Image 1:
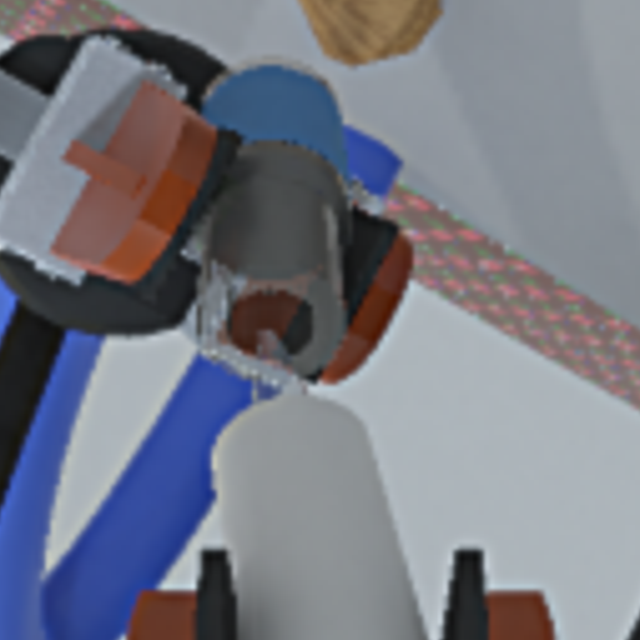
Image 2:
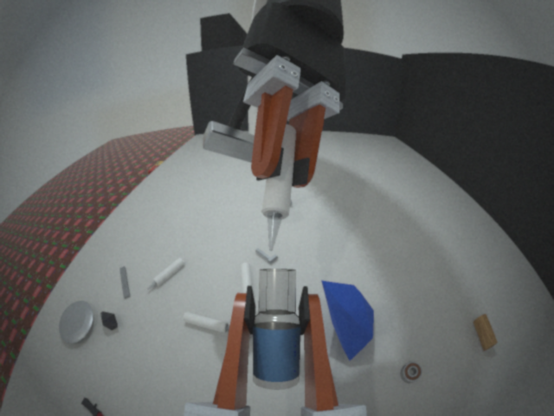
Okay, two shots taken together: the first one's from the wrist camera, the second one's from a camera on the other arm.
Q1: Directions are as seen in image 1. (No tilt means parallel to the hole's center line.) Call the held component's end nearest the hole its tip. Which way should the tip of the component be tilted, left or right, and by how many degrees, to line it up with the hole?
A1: Right, 7 degrees

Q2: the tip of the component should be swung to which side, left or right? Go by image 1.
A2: right

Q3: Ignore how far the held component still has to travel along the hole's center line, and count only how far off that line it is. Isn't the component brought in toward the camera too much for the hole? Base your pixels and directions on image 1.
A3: Yes
